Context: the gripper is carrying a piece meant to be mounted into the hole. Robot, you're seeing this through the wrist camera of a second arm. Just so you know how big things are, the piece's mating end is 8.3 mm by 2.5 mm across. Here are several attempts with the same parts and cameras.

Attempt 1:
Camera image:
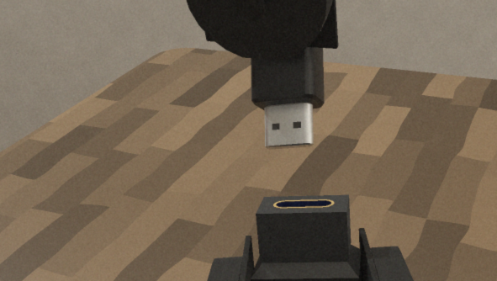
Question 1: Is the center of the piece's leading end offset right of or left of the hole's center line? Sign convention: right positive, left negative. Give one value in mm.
-1.7
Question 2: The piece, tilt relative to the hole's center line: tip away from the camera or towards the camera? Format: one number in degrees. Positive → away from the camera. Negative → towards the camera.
-24
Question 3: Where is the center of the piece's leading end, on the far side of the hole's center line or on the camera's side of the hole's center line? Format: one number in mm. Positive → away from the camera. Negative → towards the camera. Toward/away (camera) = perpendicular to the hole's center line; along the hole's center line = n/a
10.9
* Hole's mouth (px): [303, 204]
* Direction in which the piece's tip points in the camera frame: [0.03, 1.00, -0.09]

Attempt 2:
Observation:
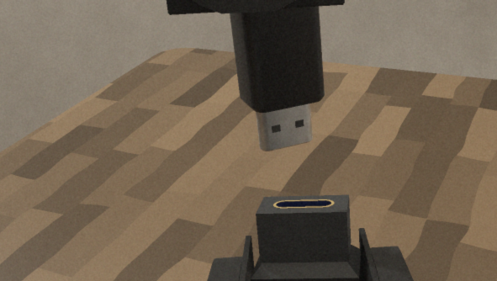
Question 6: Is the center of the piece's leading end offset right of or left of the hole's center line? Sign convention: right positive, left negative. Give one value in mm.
-2.0
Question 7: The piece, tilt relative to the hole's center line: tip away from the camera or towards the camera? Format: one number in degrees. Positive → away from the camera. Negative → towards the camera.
8
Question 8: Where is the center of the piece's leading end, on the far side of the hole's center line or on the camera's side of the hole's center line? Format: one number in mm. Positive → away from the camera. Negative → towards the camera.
0.4
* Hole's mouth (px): [303, 204]
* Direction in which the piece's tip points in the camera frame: [0.06, 0.89, 0.46]

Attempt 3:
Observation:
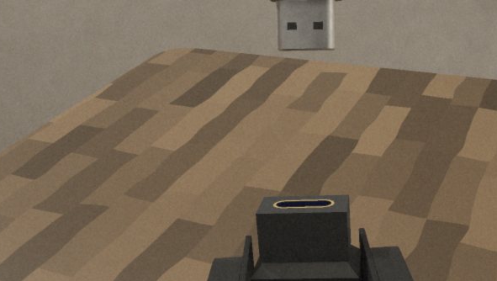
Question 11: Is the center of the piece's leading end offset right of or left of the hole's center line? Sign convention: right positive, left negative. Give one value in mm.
1.8
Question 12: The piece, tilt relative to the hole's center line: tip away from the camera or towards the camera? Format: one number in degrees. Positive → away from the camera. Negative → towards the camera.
-8
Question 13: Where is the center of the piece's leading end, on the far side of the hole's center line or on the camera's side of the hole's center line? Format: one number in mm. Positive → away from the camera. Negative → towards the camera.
-0.2
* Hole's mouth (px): [303, 204]
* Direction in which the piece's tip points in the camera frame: [0.01, 0.98, 0.19]

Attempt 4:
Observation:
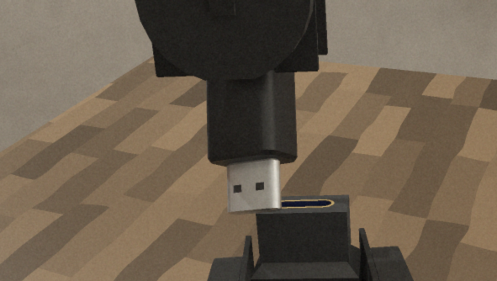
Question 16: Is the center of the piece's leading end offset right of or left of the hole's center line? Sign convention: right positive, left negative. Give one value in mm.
-7.2
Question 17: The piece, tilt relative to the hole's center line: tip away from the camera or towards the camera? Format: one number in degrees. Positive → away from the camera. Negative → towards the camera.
-26
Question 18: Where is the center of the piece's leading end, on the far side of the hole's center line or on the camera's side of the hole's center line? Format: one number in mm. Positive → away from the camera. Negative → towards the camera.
-9.9
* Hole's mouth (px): [303, 204]
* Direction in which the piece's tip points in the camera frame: [0.04, 0.99, -0.11]

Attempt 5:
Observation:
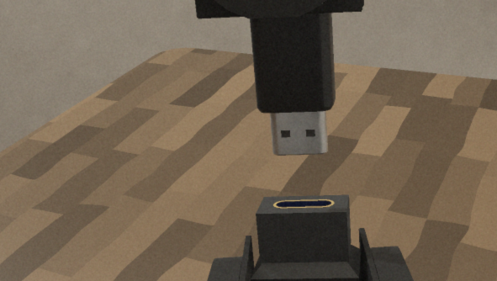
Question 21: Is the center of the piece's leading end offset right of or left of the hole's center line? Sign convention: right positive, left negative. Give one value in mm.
0.0
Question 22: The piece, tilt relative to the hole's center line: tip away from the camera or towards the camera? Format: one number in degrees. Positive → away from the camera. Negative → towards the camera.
0
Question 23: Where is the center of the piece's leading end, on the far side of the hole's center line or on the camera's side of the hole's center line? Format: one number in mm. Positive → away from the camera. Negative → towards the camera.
0.0
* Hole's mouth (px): [303, 204]
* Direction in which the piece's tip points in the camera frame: [0.05, 0.94, 0.33]

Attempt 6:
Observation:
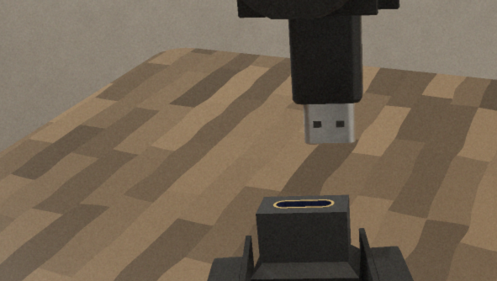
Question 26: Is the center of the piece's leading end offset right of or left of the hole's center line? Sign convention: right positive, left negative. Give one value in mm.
4.7
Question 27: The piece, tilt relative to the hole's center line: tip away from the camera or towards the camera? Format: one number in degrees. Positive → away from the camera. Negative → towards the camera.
-2
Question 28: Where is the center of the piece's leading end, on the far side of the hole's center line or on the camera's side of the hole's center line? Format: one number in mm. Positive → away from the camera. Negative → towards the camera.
9.3
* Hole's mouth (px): [303, 204]
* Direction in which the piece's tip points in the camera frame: [0.04, 0.95, 0.30]
